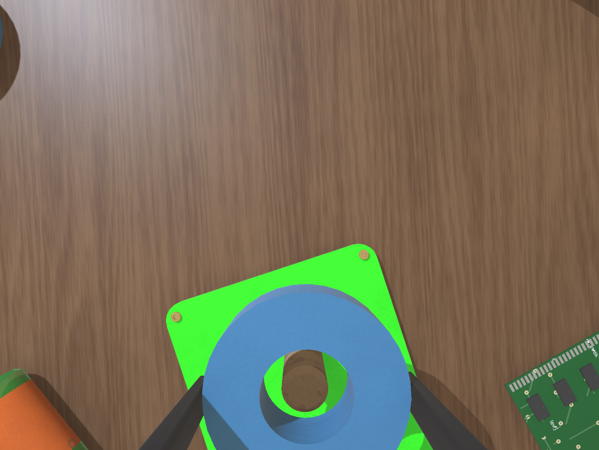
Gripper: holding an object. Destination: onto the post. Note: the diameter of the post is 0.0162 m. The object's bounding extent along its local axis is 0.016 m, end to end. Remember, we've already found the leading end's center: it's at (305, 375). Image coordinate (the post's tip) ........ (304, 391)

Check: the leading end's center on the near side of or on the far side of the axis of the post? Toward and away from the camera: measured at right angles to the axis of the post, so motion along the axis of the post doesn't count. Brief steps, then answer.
Leading end at (305, 375), post at (304, 391)
Gap along the axis ≈ 7.1 mm
Pushed straight on, it lands at (305, 368)
Its miss has a component of 22.7 px to the near side
Scale that way ≈ 2.95 px/mm
Offset = 22.7 / 2.95 = 7.7 mm
=> Near side

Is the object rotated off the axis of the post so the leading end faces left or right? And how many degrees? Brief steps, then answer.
Leading end at (305, 375)
10 mm back along its center line: (306, 388)
If it were straight, that would be at (306, 388)
The difference has a component of 0.0 px right
At about 3.35 px/mm, that's 0.0 / 3.35 = 0.0 mm
Its tail end leans asin(0.0 / 10) = 0° that way
=> 0 degrees

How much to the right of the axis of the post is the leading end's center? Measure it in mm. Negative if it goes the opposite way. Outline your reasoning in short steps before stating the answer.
Leading end at (305, 375), post at (304, 391)
Gap along the axis ≈ 7.1 mm
Pushed straight on, it lands at (305, 368)
Its miss has a component of 1.4 px right
Scale that way ≈ 2.95 px/mm
Offset = 1.4 / 2.95 = 0.5 mm
=> 0.5

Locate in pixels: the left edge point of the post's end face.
(287, 391)

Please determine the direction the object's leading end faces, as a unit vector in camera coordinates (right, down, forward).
[-0.01, 0.00, 1.00]

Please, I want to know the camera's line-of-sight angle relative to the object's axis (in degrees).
20 degrees

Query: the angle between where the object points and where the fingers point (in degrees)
0 degrees

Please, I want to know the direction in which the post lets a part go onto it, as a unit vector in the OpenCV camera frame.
[-0.01, 0.00, 1.00]
